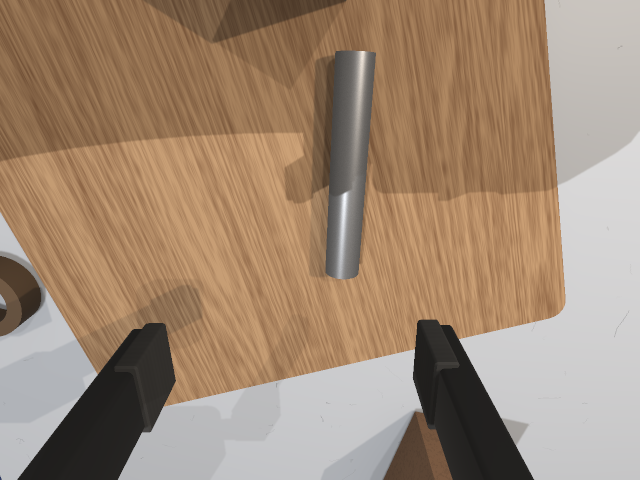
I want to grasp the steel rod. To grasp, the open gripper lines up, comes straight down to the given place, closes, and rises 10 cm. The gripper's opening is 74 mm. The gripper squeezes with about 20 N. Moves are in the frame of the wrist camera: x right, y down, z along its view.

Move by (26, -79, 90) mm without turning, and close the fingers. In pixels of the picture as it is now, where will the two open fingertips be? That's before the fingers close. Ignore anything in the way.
(282, 155) and (422, 153)

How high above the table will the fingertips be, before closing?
26 mm

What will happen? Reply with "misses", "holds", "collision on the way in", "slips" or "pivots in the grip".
misses
